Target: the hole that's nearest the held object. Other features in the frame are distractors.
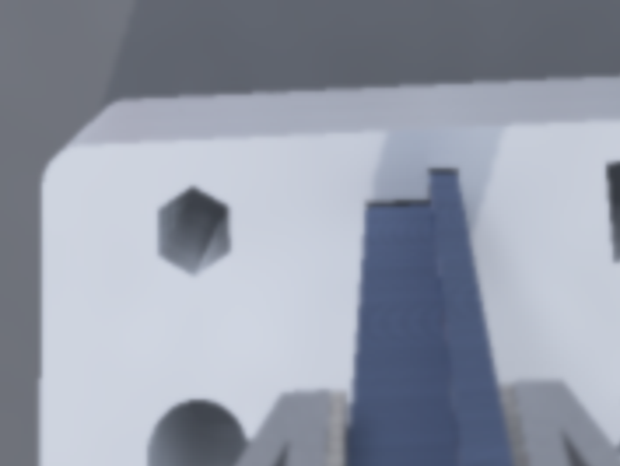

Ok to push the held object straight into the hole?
Yes. It's lined up and straight, so push it straight in.

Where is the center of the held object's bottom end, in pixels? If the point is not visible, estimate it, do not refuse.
(413, 225)

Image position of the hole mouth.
(413, 220)

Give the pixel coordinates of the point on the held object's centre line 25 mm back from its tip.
(417, 306)

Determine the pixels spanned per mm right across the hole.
7.2

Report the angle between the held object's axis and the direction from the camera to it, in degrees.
18.7

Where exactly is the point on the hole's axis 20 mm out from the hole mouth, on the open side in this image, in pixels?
(416, 281)

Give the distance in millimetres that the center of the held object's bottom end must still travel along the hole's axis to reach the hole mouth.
2 mm

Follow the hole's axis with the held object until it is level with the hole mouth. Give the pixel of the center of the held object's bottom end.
(413, 220)

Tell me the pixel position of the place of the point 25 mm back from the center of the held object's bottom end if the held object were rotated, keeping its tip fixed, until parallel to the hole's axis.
(417, 306)
